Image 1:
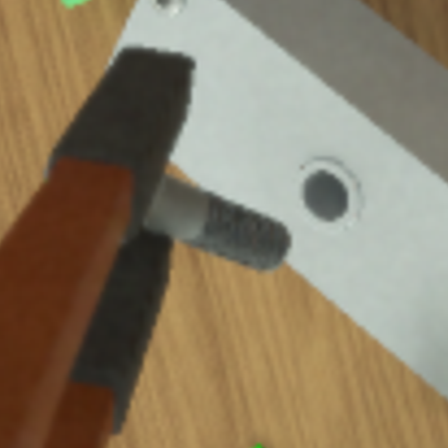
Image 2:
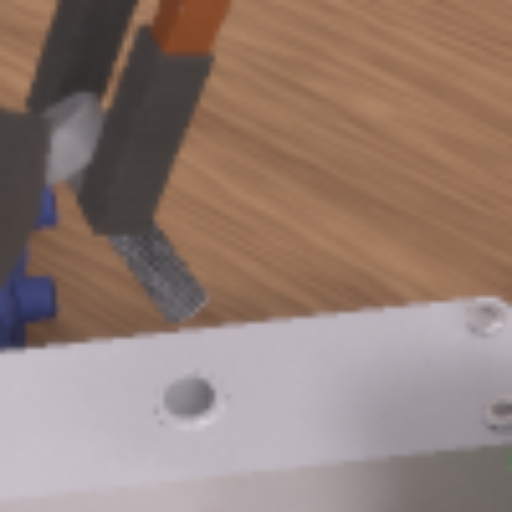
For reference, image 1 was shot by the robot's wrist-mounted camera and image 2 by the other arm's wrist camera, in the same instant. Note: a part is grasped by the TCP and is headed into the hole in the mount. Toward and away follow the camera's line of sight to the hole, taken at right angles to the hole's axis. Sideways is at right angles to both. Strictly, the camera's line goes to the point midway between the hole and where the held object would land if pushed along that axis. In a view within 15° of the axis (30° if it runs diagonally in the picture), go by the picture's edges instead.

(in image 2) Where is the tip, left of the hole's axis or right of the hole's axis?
Right
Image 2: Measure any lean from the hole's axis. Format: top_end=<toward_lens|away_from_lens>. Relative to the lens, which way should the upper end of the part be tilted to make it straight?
top_end=toward_lens
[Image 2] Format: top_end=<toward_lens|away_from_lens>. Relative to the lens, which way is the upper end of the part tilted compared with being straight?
top_end=away_from_lens
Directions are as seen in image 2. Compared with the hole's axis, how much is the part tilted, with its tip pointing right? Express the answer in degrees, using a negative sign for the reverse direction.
23
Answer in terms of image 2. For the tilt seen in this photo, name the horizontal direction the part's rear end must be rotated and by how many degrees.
Right, 23°
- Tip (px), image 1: (270, 246)
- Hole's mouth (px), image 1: (325, 196)
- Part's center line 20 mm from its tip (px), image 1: (179, 210)
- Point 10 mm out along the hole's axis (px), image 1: (293, 215)
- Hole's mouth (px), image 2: (188, 397)
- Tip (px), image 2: (187, 308)
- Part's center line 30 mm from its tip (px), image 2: (81, 161)
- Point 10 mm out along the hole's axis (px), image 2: (181, 360)
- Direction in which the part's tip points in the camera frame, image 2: [0.51, 0.73, 0.45]
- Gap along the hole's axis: 21.4 mm
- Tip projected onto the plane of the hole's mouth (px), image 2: (204, 389)
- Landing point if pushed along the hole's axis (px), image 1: (340, 201)
